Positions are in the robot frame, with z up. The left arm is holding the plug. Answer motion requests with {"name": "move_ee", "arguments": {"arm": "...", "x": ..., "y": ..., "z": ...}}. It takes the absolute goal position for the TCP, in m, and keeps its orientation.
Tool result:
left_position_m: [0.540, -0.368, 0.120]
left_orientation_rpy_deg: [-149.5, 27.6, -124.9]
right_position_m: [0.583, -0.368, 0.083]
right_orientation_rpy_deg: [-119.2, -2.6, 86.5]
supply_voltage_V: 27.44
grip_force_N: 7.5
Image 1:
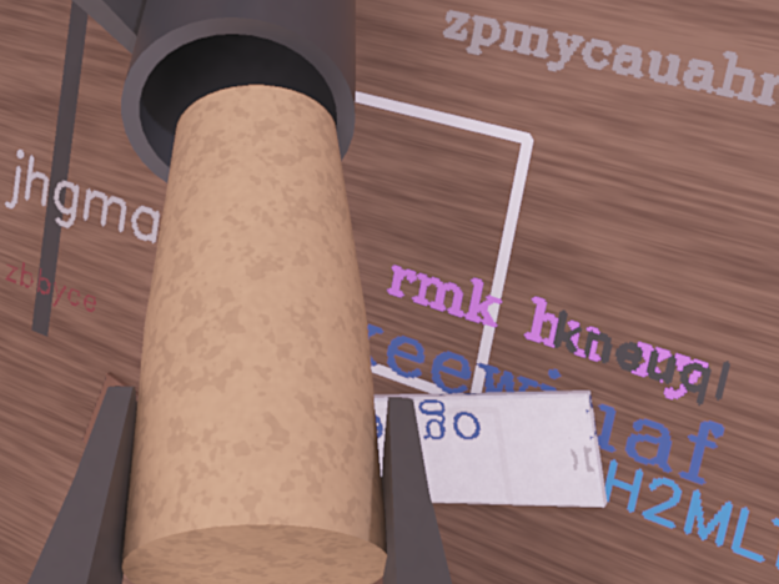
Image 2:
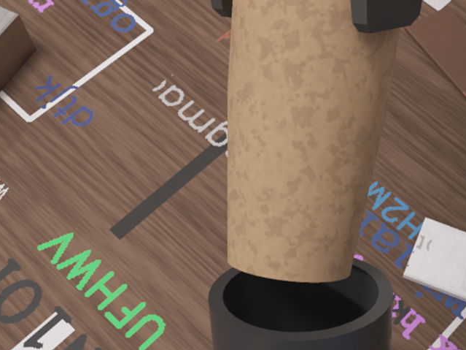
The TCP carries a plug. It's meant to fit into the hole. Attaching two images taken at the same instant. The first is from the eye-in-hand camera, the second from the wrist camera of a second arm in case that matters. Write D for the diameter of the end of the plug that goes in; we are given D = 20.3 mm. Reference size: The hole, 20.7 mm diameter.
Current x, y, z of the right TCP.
[0.583, -0.368, 0.083]
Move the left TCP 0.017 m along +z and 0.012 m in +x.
{"name": "move_ee", "arguments": {"arm": "left", "x": 0.552, "y": -0.368, "z": 0.137}}
